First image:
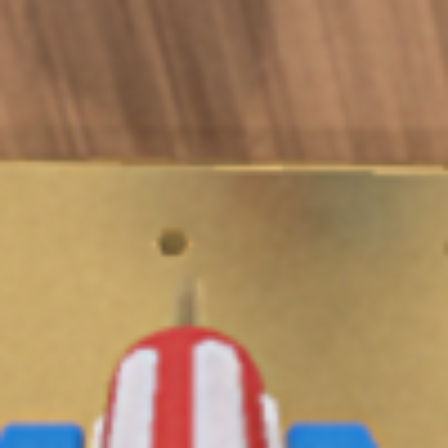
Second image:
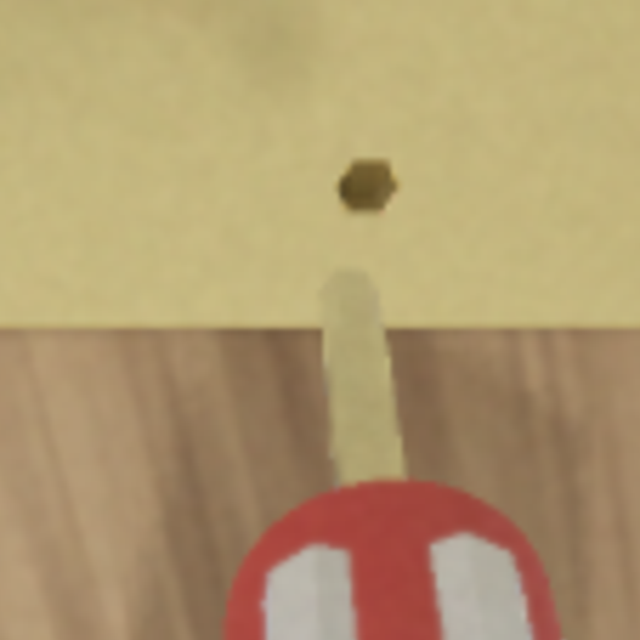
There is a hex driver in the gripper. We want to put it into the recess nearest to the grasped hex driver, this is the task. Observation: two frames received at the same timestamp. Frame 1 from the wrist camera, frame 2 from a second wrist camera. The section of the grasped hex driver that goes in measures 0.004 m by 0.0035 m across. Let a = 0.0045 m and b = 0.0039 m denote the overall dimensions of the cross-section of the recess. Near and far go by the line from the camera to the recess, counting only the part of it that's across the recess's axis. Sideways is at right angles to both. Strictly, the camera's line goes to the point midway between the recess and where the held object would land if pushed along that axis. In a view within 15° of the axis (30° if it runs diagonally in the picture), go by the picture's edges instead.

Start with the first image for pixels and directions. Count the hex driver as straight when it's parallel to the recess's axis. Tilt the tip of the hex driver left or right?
Right
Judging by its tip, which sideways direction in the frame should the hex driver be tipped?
Right
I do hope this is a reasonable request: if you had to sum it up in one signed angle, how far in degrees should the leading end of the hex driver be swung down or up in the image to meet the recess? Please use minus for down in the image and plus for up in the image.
-3°
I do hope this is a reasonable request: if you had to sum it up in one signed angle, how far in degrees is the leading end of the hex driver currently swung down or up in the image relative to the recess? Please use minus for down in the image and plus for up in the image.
+3°
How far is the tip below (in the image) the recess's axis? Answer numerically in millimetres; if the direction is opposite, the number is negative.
1.8
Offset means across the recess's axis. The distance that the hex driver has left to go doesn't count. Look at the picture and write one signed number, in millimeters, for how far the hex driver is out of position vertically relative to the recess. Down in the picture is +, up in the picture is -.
+1.8 mm
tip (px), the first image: (188, 287)
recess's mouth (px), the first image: (172, 244)
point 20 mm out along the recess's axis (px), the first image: (158, 271)
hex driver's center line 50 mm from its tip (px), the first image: (186, 414)
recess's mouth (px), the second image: (367, 189)
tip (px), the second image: (348, 292)
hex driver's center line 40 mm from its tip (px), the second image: (381, 573)
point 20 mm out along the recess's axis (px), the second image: (404, 305)
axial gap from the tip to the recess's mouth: 21.8 mm
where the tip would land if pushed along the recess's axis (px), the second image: (313, 166)
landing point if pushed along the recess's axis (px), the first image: (200, 256)
